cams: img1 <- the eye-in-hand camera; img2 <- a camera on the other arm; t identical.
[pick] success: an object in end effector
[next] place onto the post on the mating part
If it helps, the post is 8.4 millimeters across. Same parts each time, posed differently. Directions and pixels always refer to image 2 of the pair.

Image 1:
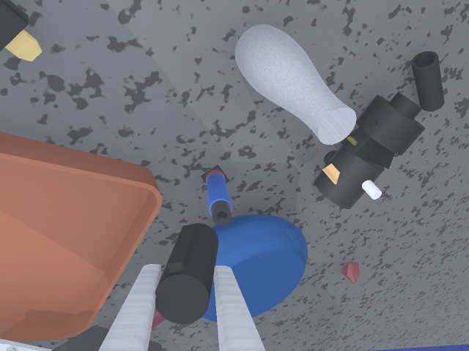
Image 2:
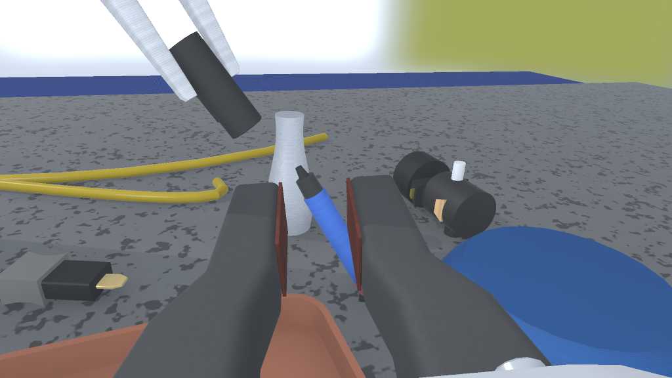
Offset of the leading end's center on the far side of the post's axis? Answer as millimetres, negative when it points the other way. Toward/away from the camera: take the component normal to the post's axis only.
-3.6

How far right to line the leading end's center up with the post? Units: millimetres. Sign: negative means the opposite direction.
8.5

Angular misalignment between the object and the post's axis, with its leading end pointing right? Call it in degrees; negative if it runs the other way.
6.1

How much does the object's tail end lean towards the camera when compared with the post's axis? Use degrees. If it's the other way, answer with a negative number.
2.8
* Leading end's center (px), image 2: (247, 128)
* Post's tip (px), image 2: (298, 166)
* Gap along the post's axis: 22.3 mm

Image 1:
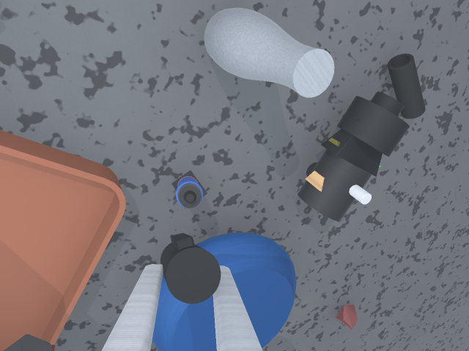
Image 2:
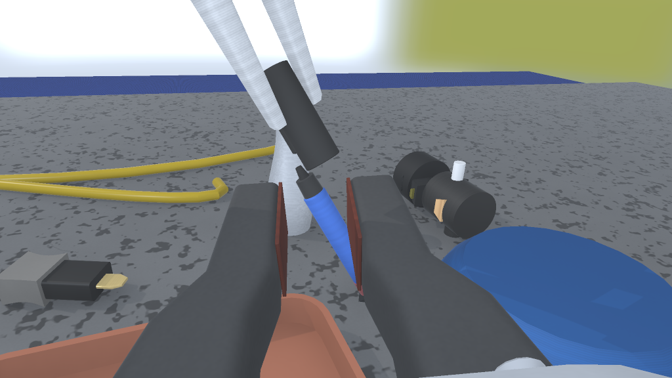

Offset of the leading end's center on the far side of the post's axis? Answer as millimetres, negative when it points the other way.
-17.9

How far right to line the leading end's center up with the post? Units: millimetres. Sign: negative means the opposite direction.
-8.8

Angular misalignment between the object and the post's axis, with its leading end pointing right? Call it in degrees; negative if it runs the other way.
0.2

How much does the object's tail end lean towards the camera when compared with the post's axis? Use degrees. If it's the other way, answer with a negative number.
-9.5
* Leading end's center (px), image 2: (323, 161)
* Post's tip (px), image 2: (298, 166)
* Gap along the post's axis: 1.2 mm

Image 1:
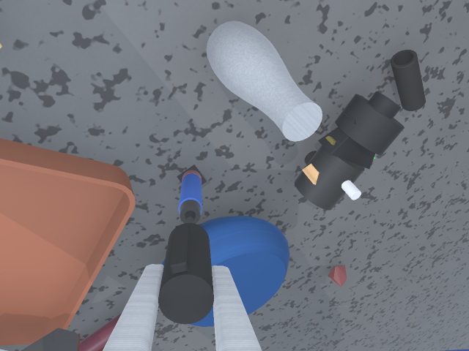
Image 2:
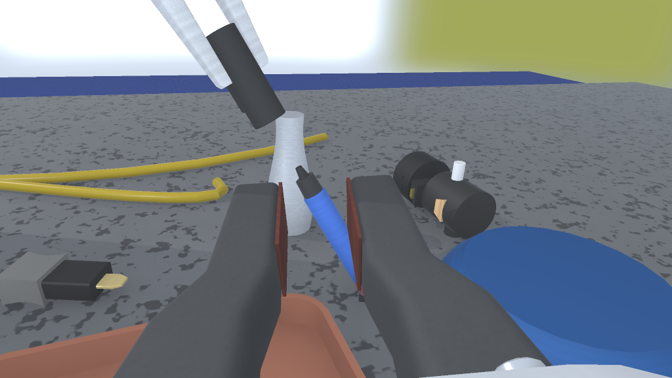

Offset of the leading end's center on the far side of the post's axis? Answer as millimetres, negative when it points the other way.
0.0

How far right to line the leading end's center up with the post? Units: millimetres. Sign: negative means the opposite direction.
0.0

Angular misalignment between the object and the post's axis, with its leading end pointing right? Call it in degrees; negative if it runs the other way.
0.0

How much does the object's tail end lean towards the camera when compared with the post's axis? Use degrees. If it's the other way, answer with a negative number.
0.0
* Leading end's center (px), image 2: (270, 120)
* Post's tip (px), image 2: (298, 166)
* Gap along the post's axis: 20.1 mm

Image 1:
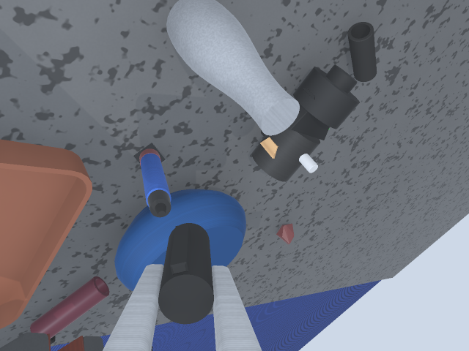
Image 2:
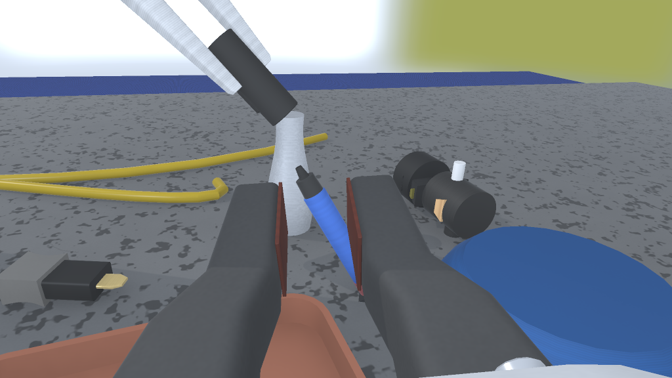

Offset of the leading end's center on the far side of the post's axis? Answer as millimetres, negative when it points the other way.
3.0

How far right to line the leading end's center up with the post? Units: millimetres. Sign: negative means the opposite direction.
-5.9

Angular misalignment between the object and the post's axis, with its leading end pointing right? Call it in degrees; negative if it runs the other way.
12.8
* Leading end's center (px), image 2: (285, 114)
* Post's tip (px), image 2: (298, 166)
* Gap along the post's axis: 19.0 mm

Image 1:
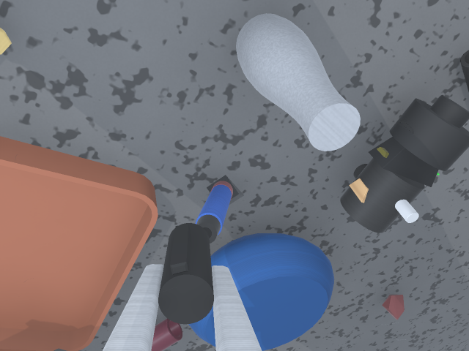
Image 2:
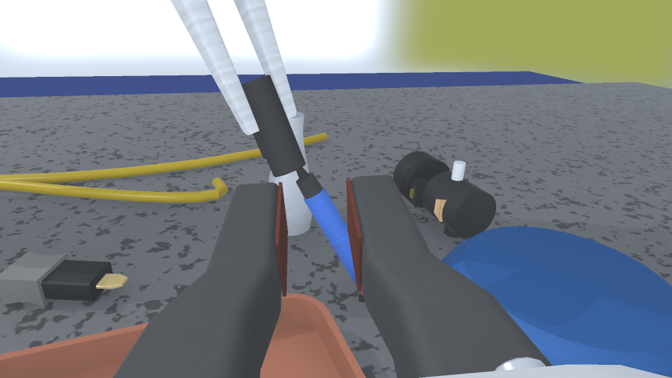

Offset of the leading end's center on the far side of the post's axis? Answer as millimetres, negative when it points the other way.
-3.1

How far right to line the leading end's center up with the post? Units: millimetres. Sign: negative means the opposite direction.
3.3

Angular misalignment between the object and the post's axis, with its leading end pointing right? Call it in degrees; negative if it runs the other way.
-8.5

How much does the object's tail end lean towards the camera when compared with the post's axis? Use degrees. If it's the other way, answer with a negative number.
-4.0
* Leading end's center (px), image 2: (290, 170)
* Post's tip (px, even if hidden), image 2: (298, 166)
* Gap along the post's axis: 1.2 mm

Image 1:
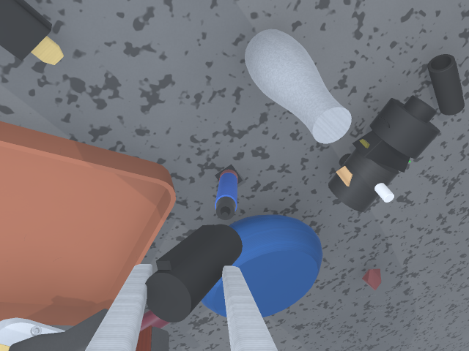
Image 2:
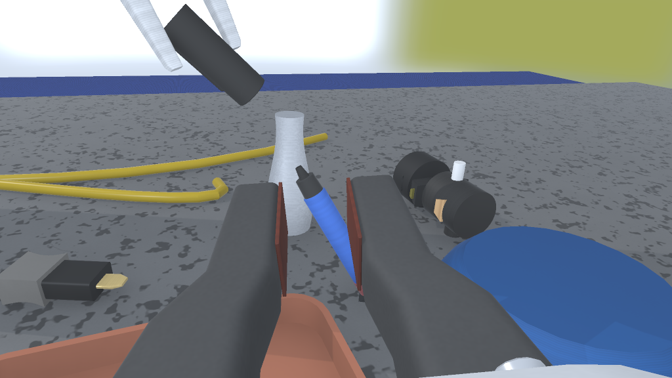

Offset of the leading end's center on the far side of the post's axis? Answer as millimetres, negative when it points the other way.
1.7

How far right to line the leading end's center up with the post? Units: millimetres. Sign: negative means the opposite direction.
0.4

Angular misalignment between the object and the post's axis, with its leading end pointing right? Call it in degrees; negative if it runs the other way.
16.7

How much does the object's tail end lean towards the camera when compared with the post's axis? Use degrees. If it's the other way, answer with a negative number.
12.4
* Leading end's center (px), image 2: (252, 92)
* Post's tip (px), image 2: (298, 166)
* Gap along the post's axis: 31.8 mm
